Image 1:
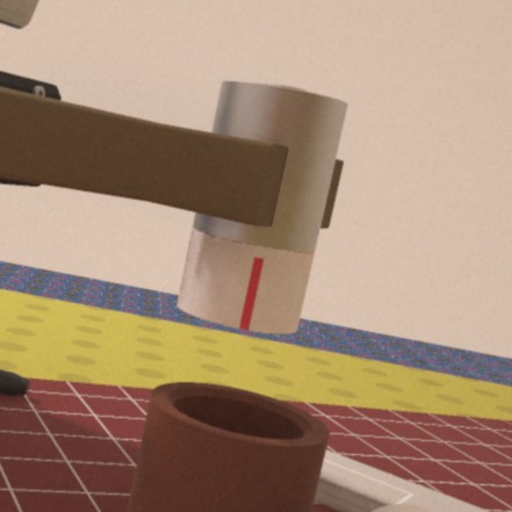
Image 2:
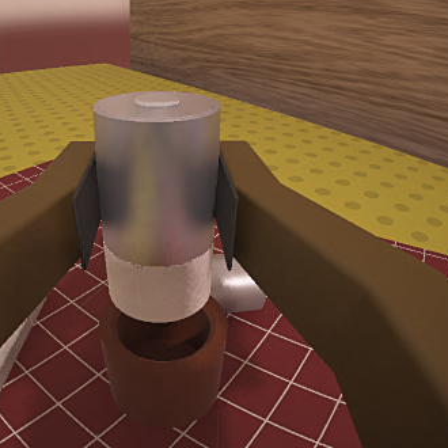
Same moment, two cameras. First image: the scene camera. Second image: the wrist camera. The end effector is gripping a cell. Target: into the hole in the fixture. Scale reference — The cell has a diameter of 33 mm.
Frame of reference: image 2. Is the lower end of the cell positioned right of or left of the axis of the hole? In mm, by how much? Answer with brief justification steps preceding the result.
Tip at (159, 287), hole at (163, 322)
Gap along the axis ≈ 24.3 mm
Pushed straight in, it lands at (161, 335)
Its miss has a component of 2.5 px left
Scale that way ≈ 2.7 px/mm
Offset = 2.5 / 2.7 = 0.9 mm
Answer: 0.9 mm left
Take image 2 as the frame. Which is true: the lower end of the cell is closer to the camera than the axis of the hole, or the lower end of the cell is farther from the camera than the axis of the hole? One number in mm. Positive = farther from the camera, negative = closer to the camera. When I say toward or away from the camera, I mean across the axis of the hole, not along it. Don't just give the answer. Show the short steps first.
Image 2: tip at (159, 287), hole at (163, 322)
Image 1: tip at (236, 318), hole at (239, 411)
Let g be the gap along the axis, d the offset away from image 2's camera, and s the offset to the right in image 2
s ≈ -0.9 mm
In image 2 it looks 11.6 mm out along the axis: 0.68 g + 0.73 d = 11.6
In image 1 it looks 24.3 mm out along the axis: 0.96 g - 0.09 d - 0.25 s = 24.3
Solving: g = 24.4 mm, d = -6.9 mm
Answer: -6.9
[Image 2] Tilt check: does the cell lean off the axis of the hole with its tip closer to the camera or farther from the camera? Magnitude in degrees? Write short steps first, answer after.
If it were straight, the cell would be seen about 48° from end-on
It's seen about 48° from end-on
Its top leans 48 - 48 = 0°
Answer: 0°
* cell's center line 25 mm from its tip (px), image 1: (255, 227)
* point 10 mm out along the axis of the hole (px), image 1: (246, 376)
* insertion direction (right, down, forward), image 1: [-0.19, 0.97, 0.15]
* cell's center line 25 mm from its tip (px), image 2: (158, 223)
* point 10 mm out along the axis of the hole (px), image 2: (162, 303)
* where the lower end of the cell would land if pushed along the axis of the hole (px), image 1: (218, 403)
